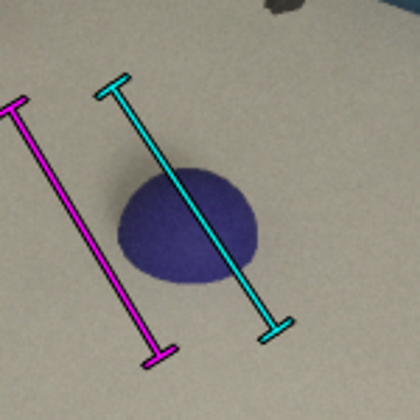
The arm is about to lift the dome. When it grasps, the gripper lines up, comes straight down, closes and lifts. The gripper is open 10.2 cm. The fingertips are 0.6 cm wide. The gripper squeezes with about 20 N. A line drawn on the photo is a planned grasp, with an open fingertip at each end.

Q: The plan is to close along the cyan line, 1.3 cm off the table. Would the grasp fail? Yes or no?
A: Yes
